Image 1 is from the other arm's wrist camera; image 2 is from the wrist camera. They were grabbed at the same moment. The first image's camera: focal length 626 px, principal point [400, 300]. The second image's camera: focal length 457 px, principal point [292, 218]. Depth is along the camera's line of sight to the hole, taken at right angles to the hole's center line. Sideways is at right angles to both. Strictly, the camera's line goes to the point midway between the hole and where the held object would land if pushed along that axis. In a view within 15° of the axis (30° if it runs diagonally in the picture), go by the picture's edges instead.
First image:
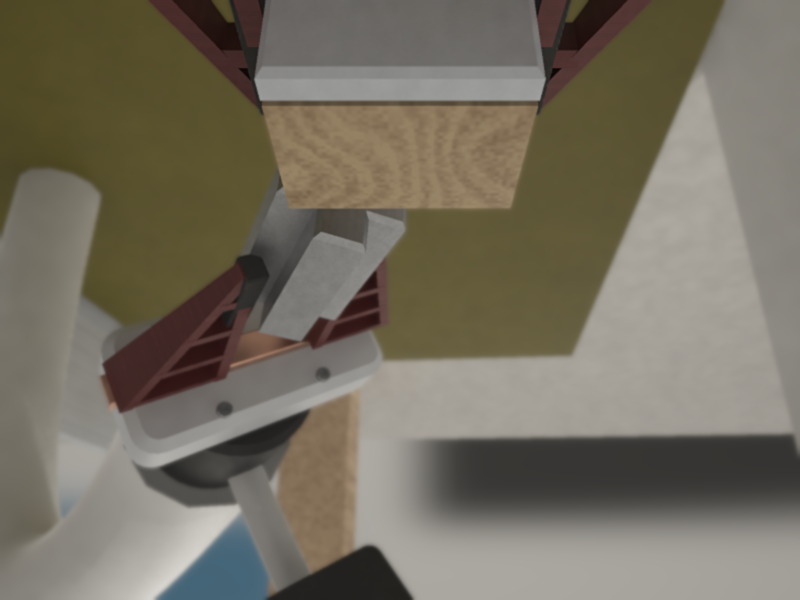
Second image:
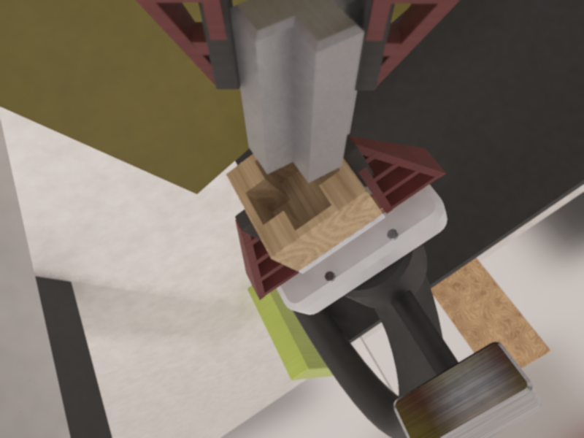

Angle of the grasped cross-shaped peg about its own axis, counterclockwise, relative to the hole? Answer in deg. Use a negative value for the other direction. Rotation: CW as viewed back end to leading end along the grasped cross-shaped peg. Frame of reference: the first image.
3.2
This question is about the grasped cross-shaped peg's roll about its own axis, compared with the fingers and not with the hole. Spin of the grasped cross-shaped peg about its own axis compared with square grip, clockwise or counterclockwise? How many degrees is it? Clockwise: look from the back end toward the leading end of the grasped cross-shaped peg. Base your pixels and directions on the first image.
counterclockwise, 31.4 deg
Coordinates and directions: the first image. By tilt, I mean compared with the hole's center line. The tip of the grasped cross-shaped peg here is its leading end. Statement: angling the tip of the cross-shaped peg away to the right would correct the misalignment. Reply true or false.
false
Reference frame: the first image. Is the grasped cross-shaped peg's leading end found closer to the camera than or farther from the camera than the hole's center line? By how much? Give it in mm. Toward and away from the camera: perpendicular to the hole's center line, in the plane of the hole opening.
closer, 0.1 mm
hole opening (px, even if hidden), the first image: [400, 125]
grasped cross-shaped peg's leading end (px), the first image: [347, 187]
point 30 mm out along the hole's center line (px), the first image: [400, 218]
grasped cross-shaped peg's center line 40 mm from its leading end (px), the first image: [294, 277]
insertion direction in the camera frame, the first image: [0.00, -0.45, -0.89]
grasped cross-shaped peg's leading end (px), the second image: [299, 142]
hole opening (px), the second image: [291, 182]
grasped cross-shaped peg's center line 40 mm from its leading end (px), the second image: [301, 30]
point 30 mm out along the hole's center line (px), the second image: [249, 144]
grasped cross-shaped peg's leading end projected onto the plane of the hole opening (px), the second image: [318, 164]
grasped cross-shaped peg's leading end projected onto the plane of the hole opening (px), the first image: [340, 129]
